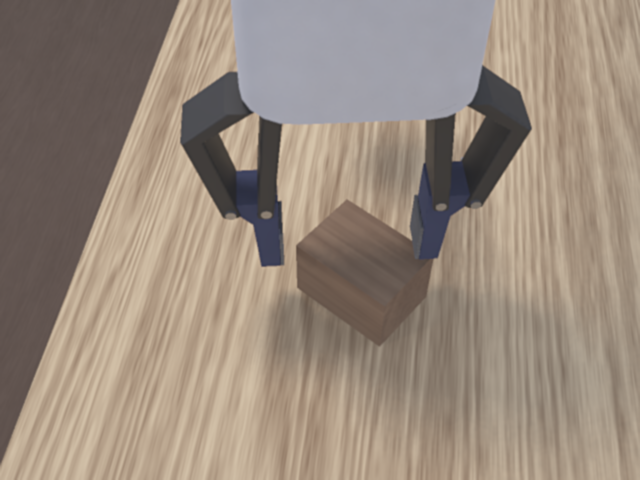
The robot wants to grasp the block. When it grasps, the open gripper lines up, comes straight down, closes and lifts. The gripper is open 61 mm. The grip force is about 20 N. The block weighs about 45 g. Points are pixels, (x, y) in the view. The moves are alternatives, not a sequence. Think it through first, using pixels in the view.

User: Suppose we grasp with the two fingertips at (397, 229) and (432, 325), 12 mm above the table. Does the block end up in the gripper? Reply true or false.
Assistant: Way in: clear.
The fingers overlap it by 24 mm from their tips.
They meet a corner or a slope.
That's too steep for friction to hold.
Answer: false

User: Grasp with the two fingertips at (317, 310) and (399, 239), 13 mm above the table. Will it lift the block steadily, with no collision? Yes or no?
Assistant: Way in: clear.
The fingers overlap it by 23 mm from their tips.
Width at the pads: 39 mm
Once gripped, the pads press on it head-on.
Weight: about 45 g
Center of mass: (363, 271), 3 mm horizontally from the middle of where it's gripped
The pads can hold that.
Answer: Yes

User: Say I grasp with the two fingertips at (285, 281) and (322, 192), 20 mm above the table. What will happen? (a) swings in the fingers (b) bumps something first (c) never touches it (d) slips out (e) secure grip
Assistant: Way in: clear.
The fingers overlap it by 16 mm from their tips.
They meet a corner or a slope.
That's too steep for friction to hold.
Answer: d

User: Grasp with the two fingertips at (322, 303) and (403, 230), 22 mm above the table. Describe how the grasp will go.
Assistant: Way in: clear.
The fingers overlap it by 14 mm from their tips.
Width at the pads: 38 mm
Once gripped, the pads press on it head-on.
Weight: about 45 g
Center of mass: (363, 271), 0 mm horizontally from the middle of where it's gripped
The pads can hold that.
Answer: It's held firmly, and lifts cleanly.

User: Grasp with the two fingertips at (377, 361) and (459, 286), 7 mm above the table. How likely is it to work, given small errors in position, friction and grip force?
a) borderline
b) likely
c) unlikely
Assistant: Way in: clear.
The fingers overlap it by 29 mm from their tips.
They meet a corner or a slope.
That's too steep for friction to hold.
Answer: c
